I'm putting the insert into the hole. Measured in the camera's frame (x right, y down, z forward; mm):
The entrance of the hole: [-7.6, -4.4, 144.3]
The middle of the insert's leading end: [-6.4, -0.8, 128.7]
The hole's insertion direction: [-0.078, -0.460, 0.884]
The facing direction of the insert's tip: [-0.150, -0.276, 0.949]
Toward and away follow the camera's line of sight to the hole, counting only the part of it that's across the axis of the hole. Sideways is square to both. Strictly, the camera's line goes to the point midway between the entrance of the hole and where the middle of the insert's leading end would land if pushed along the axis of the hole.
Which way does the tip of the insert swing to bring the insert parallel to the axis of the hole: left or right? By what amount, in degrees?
Right, 5°
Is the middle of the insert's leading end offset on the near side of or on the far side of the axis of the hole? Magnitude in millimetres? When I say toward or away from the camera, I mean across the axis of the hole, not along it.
Near side, 4 mm
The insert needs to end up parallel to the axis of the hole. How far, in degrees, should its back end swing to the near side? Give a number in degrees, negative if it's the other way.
-11
